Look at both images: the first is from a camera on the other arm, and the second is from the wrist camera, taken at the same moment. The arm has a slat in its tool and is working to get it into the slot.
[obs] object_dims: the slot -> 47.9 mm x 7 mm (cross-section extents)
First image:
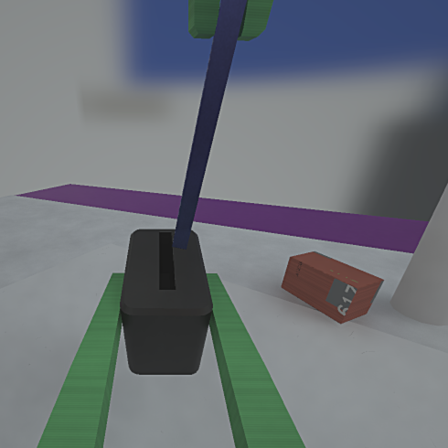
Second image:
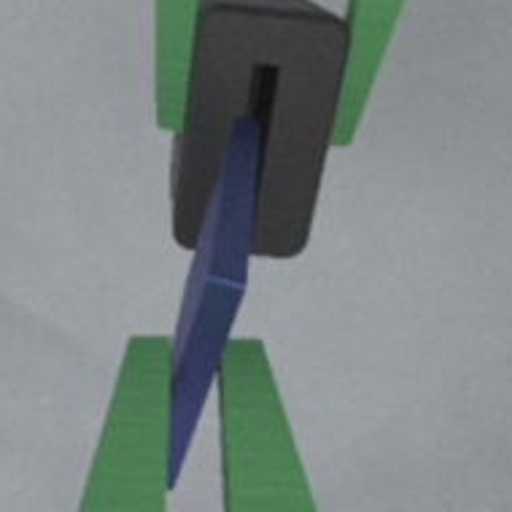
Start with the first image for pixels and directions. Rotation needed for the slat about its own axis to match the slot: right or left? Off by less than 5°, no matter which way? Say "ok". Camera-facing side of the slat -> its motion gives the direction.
right

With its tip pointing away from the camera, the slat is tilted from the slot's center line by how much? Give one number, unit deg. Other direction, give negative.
-6

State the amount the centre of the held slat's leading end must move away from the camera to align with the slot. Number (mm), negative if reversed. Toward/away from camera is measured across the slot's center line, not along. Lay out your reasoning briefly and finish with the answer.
The first image: tip at (182, 225), slot at (166, 256)
The second image: tip at (220, 206), slot at (251, 158)
Let g be the gap along the axis, d the offset away from the first image's camera, and s the offset to the right in the first image
s ≈ 7.2 mm
In the first image it looks 15.9 mm out along the axis: 0.8 g + 0.6 d - 0.02 s = 15.9
In the second image it looks -11.9 mm across the axis (right is positive): -0.57 d - 0.82 s = -11.9
Solving: g = 12.2 mm, d = 10.5 mm
Answer: -10.5

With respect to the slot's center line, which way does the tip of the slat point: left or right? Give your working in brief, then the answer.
Tip at (182, 225)
50 mm back along its center line: (207, 110)
If it were straight, that would be at (191, 110)
The difference has a component of 16.8 px right
At about 2.61 px/mm, that's 16.8 / 2.61 = 6.4 mm
Its back end leans asin(6.4 / 50) = 7° that way, so its tip points left
Answer: left

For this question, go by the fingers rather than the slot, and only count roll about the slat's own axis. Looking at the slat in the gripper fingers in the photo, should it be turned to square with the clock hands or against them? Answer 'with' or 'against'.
against

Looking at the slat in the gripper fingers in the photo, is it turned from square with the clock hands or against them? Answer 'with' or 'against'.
with
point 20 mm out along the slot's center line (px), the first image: (167, 222)
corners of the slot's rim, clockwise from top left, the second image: (253, 63), (280, 66), (250, 241), (226, 239)
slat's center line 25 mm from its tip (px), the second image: (213, 249)
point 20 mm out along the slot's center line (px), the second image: (261, 181)
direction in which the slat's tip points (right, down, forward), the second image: [0.14, -0.57, 0.81]
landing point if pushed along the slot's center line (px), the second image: (217, 191)
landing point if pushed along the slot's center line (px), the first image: (180, 245)
